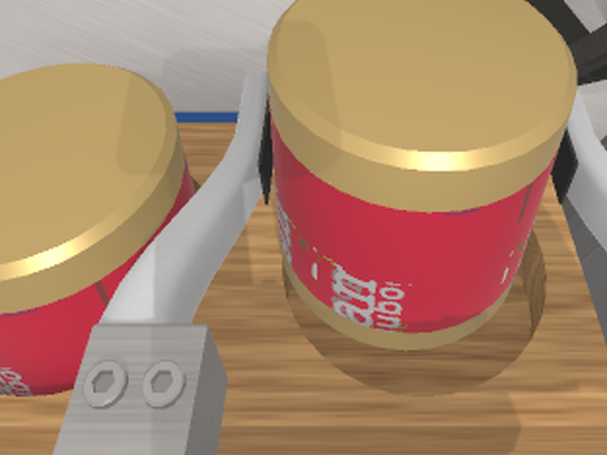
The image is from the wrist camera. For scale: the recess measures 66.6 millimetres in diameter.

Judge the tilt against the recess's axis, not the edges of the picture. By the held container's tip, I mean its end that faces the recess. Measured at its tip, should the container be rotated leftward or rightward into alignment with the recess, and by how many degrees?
Rightward, 1.9°
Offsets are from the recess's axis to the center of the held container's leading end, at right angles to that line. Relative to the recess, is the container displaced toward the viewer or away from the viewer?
Away from the viewer
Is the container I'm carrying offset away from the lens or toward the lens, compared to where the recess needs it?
It's offset away from the lens.
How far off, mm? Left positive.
4.2 mm
